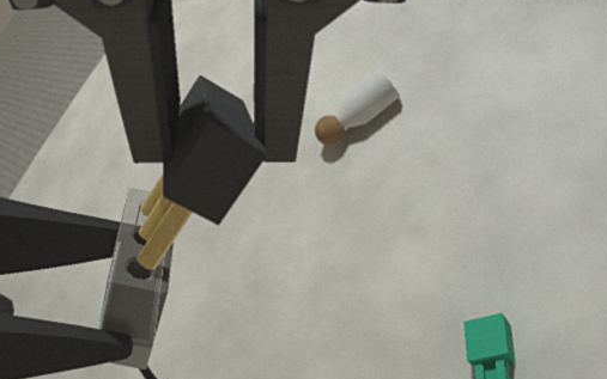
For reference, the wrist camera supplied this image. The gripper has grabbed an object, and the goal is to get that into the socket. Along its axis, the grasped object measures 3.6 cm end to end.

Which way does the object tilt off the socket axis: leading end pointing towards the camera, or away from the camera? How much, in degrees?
13 deg towards
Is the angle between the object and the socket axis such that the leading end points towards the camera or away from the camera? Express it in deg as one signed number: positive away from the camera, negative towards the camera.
-13
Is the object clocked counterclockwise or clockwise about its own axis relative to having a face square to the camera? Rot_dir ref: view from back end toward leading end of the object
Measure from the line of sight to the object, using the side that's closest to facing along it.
Counterclockwise
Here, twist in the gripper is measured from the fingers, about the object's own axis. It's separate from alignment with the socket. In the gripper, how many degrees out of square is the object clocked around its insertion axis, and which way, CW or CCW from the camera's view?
9° CCW
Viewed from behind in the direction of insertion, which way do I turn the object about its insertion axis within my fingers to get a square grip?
Clockwise
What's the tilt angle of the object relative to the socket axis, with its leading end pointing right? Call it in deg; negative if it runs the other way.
-17
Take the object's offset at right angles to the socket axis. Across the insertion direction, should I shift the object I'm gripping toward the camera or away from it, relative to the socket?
I should shift it away from the camera.
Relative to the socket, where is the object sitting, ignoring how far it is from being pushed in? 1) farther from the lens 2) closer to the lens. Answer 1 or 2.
2
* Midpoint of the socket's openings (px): (146, 235)
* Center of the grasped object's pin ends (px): (147, 235)
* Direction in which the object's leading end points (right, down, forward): [-0.55, 0.80, 0.23]
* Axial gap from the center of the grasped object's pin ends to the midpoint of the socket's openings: 7.7 mm
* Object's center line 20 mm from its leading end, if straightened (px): (164, 166)
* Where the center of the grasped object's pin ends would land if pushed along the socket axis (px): (141, 259)
